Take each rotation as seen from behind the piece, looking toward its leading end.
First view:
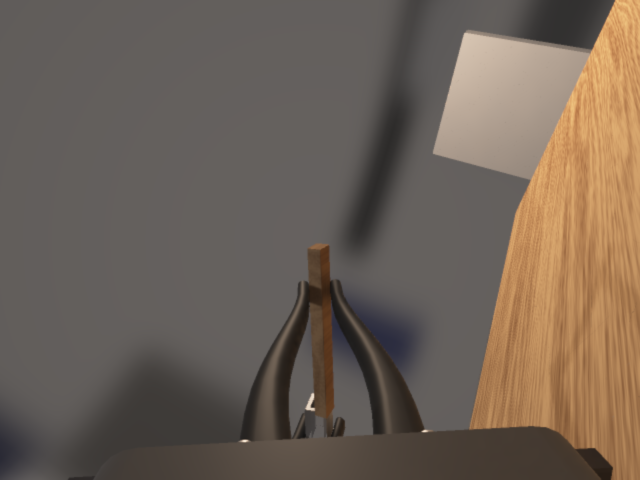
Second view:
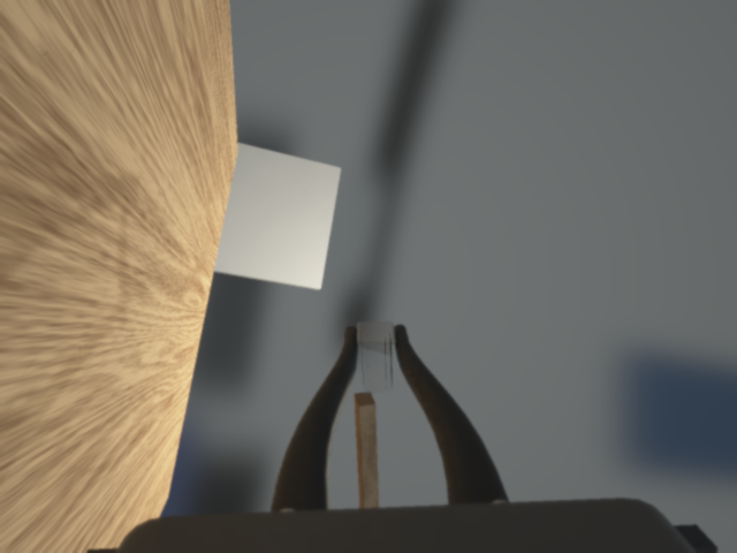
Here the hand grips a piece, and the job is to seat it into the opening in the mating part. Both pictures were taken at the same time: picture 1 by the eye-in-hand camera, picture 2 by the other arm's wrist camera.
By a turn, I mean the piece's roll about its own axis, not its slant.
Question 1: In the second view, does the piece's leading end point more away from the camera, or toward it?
Toward

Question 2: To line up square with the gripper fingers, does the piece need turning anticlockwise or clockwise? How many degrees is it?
Anticlockwise, 28°
